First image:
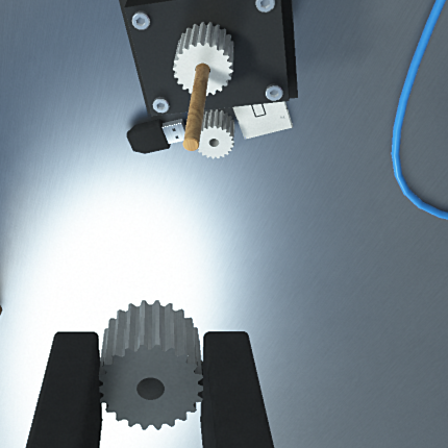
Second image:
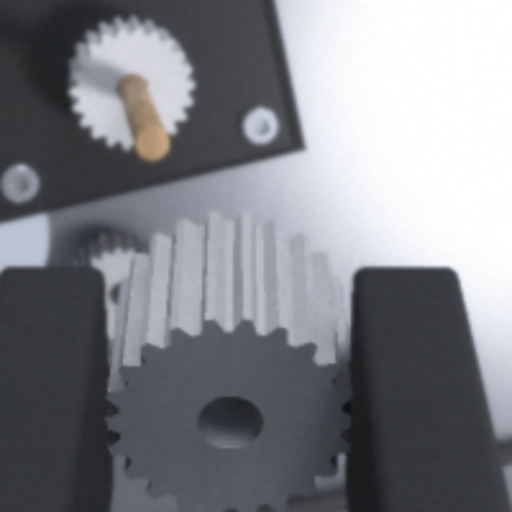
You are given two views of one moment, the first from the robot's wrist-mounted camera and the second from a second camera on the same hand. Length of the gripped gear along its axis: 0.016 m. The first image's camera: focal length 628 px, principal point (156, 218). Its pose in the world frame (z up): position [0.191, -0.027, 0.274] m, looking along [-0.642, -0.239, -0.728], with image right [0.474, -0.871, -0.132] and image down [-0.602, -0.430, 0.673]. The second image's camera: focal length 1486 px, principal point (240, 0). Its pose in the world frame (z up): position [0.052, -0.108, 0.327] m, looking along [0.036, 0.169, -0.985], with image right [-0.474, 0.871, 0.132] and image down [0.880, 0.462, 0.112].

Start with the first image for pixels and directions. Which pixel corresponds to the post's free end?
(191, 145)

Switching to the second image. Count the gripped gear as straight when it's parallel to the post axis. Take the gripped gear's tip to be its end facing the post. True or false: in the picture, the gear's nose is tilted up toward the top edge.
True

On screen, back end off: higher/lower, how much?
Lower, 18°

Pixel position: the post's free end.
(152, 144)

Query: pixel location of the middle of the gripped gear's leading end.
(231, 306)

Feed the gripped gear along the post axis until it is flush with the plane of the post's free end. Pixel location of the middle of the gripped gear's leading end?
(166, 144)

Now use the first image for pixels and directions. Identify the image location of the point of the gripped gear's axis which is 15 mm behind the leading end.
(150, 384)

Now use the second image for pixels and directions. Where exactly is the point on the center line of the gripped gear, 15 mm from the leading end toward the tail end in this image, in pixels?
(230, 411)

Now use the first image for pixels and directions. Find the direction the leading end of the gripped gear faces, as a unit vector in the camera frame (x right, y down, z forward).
[0.00, -0.42, 0.91]

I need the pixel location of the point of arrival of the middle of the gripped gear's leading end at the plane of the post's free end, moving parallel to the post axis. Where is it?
(184, 144)

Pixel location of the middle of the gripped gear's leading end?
(151, 340)

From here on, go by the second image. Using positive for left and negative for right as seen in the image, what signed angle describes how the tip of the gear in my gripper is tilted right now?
-7°

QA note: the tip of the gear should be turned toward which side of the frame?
Left

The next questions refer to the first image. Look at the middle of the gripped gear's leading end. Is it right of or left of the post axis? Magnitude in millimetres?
left, 2.1 mm

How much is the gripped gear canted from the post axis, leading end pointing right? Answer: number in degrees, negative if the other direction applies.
-5

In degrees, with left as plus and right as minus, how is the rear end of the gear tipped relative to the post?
-5°
